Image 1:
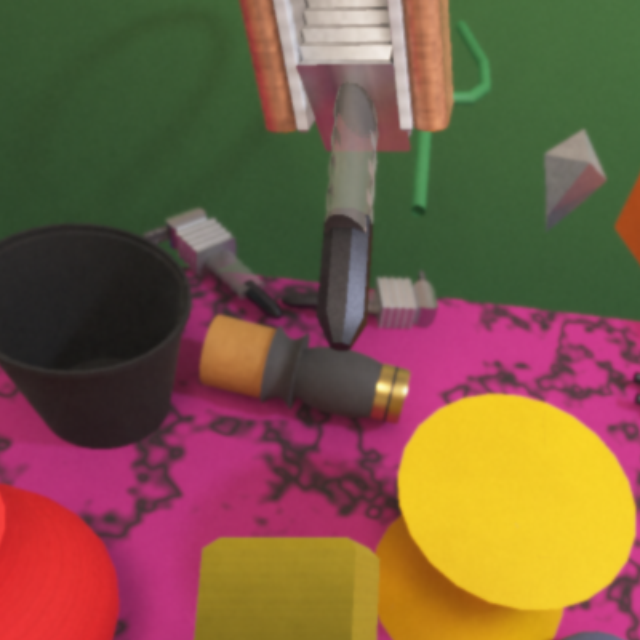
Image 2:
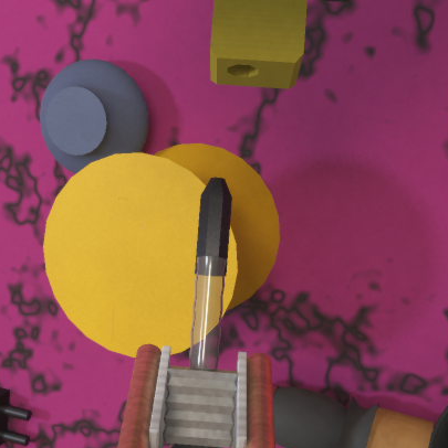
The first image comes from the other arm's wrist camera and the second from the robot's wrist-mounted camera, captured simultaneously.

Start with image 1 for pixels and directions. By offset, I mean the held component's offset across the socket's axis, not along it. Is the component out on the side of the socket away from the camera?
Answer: No
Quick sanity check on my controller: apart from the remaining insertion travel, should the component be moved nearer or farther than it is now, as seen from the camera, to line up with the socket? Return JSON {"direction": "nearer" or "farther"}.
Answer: {"direction": "farther"}
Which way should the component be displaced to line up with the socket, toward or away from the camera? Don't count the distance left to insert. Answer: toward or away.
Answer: away
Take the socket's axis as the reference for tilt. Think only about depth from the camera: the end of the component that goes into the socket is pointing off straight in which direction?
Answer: Toward the camera
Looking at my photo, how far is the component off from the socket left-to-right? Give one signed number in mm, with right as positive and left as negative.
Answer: +1.7 mm
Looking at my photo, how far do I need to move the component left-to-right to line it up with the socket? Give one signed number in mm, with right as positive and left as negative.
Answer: -1.7 mm
